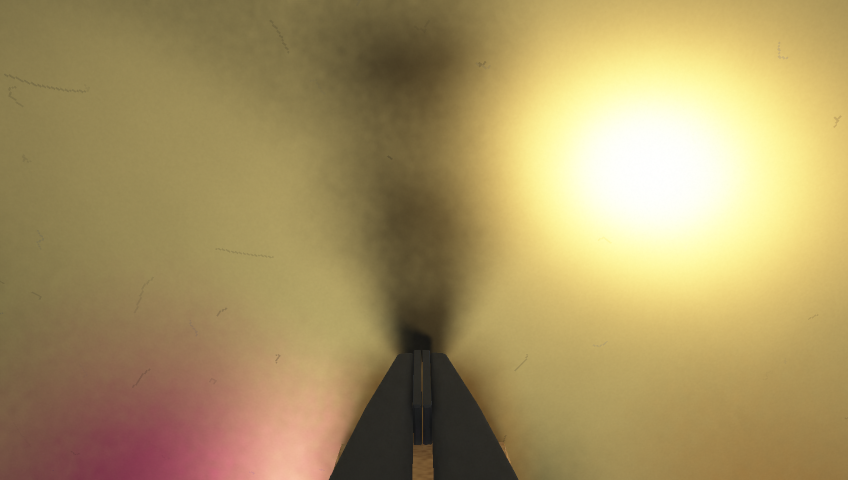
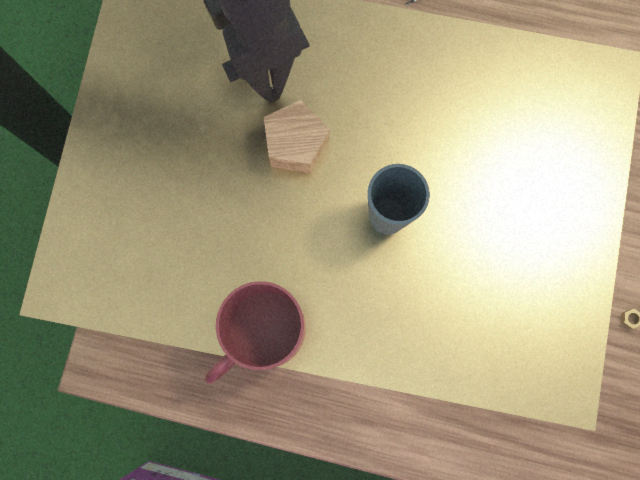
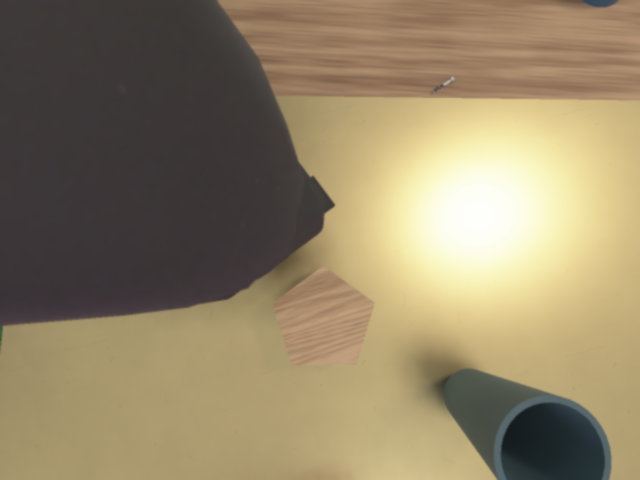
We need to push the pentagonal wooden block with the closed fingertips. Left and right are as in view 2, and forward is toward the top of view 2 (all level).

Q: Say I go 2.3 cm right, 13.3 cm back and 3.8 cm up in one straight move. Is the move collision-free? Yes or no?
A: No
